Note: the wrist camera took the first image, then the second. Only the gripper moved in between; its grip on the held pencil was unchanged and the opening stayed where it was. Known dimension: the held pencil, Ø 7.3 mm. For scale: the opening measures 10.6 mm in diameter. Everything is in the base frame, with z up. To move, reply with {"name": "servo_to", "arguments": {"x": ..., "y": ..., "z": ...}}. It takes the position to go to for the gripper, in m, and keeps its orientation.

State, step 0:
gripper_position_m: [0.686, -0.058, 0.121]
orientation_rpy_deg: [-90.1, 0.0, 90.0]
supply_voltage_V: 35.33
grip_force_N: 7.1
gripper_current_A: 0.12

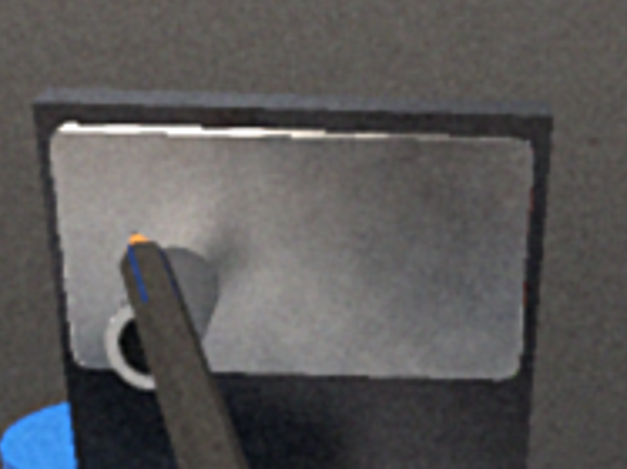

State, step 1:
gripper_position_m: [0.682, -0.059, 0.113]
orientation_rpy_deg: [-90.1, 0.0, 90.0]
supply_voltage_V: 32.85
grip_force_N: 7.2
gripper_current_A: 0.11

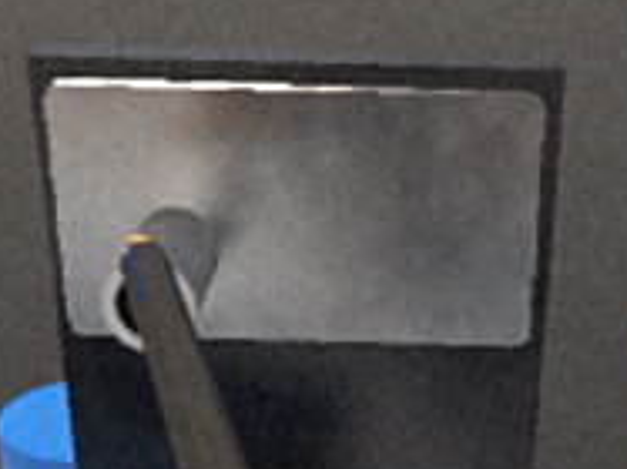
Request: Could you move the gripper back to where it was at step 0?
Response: {"name": "servo_to", "arguments": {"x": 0.686, "y": -0.058, "z": 0.121}}
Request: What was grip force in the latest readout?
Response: 7.2 N
